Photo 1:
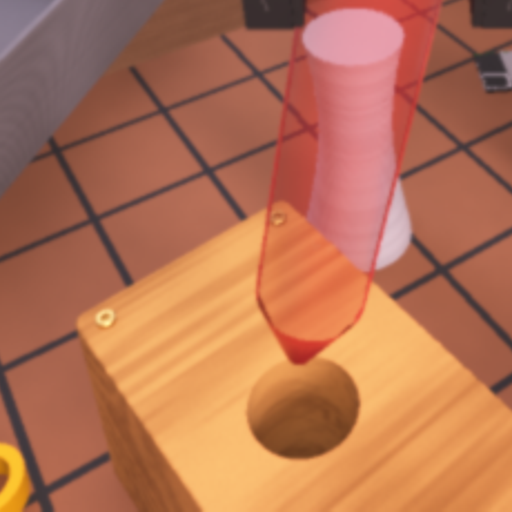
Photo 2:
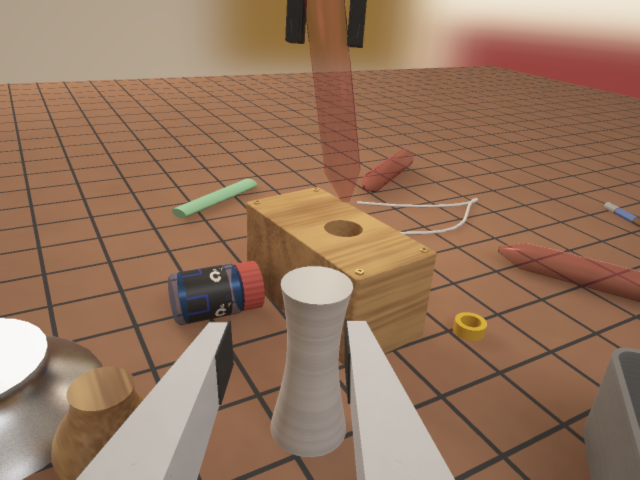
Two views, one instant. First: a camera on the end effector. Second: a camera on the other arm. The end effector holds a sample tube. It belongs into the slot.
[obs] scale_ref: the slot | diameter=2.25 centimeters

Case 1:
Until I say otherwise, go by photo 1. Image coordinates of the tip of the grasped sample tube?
[298, 353]
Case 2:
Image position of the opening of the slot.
[303, 405]
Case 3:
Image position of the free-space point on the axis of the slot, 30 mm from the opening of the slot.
[295, 301]
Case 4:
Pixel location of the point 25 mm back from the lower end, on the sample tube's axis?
[316, 264]
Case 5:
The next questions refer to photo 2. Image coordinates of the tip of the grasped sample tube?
[345, 201]
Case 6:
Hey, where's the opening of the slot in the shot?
[343, 228]
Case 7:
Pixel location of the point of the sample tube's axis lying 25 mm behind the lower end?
[341, 157]
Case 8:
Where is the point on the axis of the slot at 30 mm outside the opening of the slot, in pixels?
[347, 178]
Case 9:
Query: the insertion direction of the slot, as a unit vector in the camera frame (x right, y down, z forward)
[-0.05, 0.89, 0.45]
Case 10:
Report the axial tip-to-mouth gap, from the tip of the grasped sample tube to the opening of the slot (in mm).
17 mm
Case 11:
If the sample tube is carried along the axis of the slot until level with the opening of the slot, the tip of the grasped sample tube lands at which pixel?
[343, 227]
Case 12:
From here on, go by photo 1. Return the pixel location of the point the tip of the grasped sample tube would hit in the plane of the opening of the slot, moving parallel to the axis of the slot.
[303, 408]
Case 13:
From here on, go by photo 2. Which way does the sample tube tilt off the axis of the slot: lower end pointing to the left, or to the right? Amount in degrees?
right, 10 degrees
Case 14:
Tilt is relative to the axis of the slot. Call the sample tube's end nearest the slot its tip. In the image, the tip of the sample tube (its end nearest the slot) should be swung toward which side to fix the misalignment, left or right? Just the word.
left
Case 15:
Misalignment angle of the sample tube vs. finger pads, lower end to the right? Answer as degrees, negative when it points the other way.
10
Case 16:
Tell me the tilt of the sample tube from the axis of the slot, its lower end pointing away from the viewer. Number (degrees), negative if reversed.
-2
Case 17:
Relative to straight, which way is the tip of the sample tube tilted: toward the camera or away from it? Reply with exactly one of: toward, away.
toward
